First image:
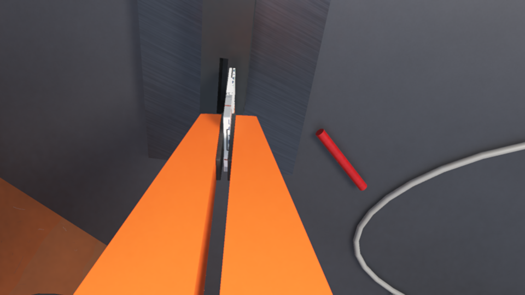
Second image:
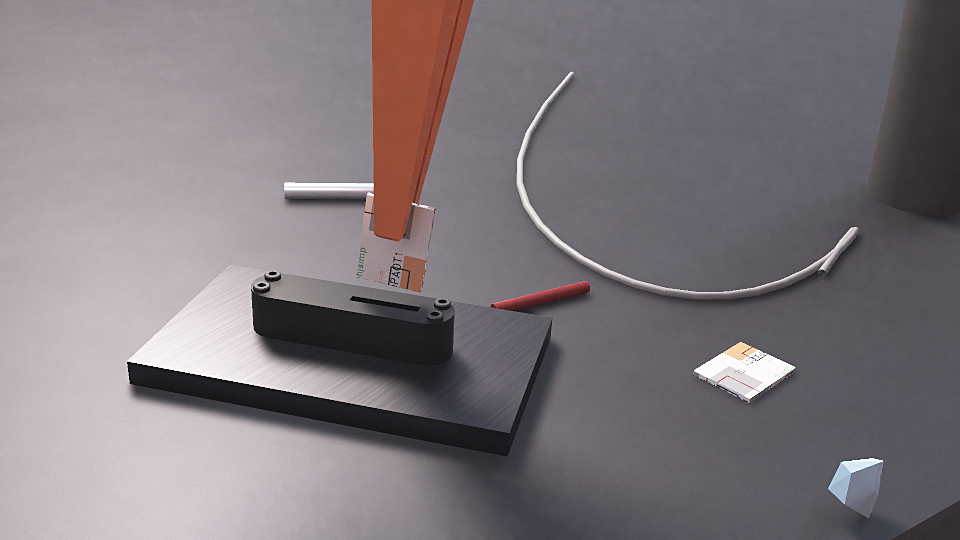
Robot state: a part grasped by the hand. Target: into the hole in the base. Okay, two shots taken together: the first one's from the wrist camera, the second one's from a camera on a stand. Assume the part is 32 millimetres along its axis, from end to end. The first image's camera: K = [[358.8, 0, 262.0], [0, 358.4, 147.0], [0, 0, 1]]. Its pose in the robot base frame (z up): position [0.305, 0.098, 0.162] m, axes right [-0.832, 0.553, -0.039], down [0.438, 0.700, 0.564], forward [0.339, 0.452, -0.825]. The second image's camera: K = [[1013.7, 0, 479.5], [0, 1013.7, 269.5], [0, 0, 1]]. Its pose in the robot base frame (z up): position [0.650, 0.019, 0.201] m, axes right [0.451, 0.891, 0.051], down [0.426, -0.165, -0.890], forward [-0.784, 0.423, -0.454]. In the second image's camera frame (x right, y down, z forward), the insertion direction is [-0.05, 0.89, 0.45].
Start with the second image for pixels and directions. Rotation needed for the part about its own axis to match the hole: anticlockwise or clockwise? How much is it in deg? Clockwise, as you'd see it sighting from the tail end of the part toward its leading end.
Clockwise, 3°
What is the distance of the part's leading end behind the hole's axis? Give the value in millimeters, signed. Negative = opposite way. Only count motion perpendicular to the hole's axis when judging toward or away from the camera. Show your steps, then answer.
The second image: leading end at [388, 283], hole at [384, 303]
The first image: leading end at [232, 94], hole at [222, 87]
Let g be the gap along the axis, d the offset away from the second image's camera, and s the offset to the right in the second image
s ≈ 1.4 mm
In the second image it looks 7.1 mm out along the axis: 0.87 g + 0.49 d = 7.1
In the first image it looks 4.7 mm across the axis (right is positive): 0.86 d + 0.51 s = 4.7
Solving: g = 5.6 mm, d = 4.6 mm
Answer: +4.6
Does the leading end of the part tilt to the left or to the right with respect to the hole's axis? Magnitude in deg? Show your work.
Leading end at [388, 283]
10 mm back along its center line: [392, 258]
If it were straight, that would be at [389, 258]
The difference has a component of 3.5 px to the right
At about 2.86 px/mm, that's 3.5 / 2.86 = 1.2 mm
Its tail end leans asin(1.2 / 10) = 7° that way, so its leading end points to the left
Answer: Left, 7°
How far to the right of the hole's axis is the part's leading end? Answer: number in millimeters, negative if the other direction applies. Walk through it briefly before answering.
Leading end at [388, 283], hole at [384, 303]
Gap along the axis ≈ 5.5 mm
Pushed straight in, it lands at [388, 297]
Its miss has a component of 4.0 px to the right
Scale that way ≈ 2.82 px/mm
Offset = 4.0 / 2.82 = 1.4 mm
Answer: +1.4
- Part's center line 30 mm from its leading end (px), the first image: [227, 142]
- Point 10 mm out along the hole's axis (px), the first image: [218, 98]
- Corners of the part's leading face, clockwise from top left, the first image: [229, 67], [235, 67], [234, 118], [229, 118]
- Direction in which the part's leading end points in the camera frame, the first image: [-0.01, -0.65, 0.76]
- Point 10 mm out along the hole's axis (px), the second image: [385, 278]
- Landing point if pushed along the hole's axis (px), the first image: [233, 88]
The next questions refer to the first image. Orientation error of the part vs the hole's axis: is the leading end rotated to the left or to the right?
Left
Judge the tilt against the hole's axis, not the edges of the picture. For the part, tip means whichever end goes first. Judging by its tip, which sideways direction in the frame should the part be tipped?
Right
